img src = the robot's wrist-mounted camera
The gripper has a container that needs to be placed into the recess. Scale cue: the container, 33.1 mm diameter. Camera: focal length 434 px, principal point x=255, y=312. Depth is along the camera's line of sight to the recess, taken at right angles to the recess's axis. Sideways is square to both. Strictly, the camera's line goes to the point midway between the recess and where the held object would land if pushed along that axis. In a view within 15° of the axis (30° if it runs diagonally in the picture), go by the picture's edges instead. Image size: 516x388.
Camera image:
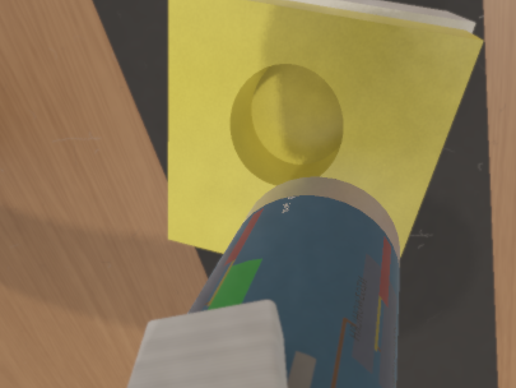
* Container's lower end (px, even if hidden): x=318, y=248
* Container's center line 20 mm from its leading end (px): x=301, y=305
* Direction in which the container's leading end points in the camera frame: [0.26, -0.62, 0.74]
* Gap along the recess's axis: 57.7 mm
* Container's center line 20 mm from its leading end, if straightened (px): x=300, y=299
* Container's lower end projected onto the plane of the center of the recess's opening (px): x=347, y=165
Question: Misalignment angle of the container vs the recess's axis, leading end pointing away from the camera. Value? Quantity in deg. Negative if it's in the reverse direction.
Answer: -3
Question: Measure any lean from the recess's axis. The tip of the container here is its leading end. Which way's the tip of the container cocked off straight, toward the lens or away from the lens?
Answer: Toward
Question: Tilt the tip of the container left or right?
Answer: Right
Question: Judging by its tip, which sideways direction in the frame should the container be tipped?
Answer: Right
